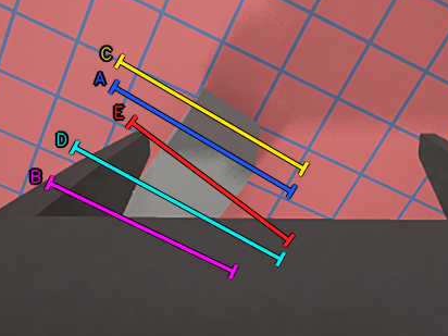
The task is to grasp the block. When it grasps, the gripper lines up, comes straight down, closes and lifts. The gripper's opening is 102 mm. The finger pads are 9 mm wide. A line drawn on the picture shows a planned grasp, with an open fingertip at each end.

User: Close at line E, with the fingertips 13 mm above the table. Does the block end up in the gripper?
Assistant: Yes.
